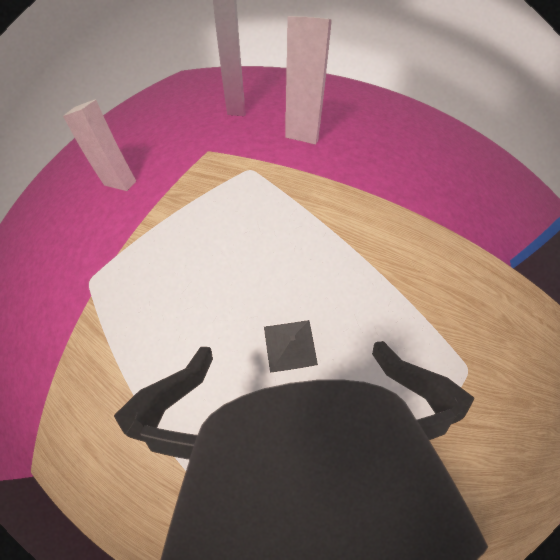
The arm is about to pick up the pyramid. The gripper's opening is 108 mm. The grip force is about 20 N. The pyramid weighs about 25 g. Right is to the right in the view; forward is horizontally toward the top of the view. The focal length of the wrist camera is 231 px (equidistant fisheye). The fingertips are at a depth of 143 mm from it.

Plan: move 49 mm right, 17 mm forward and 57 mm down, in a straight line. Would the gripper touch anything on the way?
Yes.
